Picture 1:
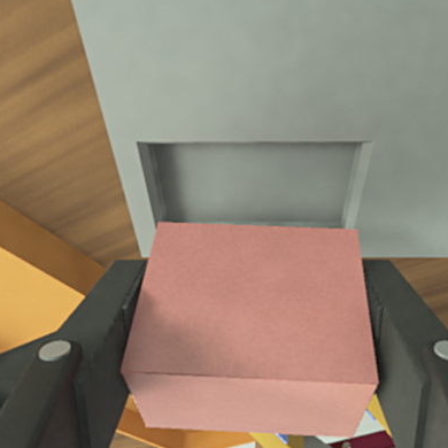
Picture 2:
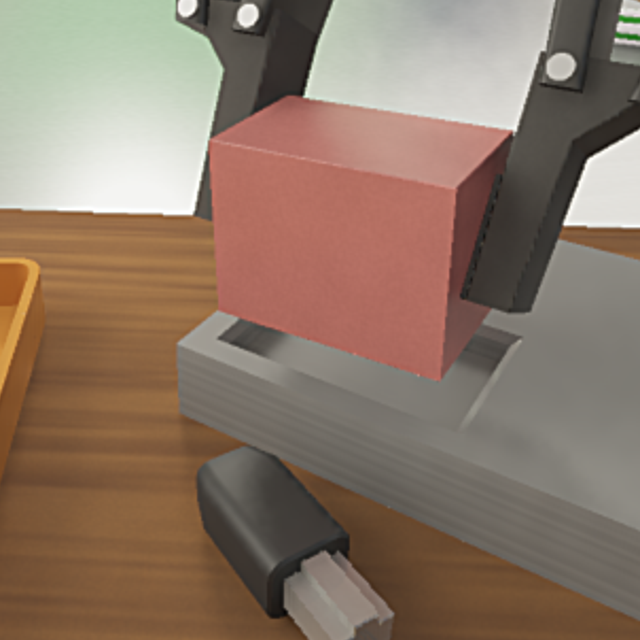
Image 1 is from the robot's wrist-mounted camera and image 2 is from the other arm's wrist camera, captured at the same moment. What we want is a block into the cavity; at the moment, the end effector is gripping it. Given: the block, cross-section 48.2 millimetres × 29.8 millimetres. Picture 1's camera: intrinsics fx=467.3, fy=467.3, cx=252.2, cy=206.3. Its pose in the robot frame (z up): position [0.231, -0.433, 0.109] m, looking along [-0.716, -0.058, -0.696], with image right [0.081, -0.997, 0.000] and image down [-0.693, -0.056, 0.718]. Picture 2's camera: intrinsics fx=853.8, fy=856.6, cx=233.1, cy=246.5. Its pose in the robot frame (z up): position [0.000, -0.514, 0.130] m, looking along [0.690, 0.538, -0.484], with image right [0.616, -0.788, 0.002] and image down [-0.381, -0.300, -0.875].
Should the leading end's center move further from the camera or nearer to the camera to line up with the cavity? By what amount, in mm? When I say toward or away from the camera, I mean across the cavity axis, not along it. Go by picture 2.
further, 9.8 mm
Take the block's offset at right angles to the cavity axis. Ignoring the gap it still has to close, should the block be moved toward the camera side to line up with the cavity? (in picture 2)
No
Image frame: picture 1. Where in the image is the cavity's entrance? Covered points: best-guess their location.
(254, 198)
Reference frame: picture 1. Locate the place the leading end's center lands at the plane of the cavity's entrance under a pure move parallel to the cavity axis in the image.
(256, 224)
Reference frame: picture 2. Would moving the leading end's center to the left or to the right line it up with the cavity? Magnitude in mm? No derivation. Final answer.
right, 3.6 mm
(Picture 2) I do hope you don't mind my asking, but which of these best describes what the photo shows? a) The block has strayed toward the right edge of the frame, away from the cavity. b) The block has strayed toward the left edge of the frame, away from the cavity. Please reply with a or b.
b
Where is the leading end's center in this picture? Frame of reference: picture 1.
(256, 262)
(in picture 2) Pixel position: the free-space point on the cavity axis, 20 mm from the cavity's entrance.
(377, 260)
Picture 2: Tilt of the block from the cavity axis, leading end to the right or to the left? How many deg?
right, 3°
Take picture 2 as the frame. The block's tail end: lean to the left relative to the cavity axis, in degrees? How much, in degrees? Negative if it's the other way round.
3
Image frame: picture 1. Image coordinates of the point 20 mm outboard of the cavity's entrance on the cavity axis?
(255, 257)
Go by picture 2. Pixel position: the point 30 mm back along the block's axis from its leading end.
(359, 174)
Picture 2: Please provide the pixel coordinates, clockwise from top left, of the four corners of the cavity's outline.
(228, 337), (304, 271), (512, 338), (456, 425)
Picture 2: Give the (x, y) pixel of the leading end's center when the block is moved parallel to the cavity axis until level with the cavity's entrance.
(351, 362)
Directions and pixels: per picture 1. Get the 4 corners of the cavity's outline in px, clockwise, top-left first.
(145, 147), (364, 147), (344, 240), (165, 240)
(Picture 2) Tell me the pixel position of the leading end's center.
(355, 309)
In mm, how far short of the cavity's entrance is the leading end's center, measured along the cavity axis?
13.5 mm
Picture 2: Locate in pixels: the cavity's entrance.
(370, 338)
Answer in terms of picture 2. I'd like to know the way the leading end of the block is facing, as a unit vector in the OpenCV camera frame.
[0.04, 0.88, 0.47]
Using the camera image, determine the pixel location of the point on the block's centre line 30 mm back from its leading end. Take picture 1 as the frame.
(250, 371)
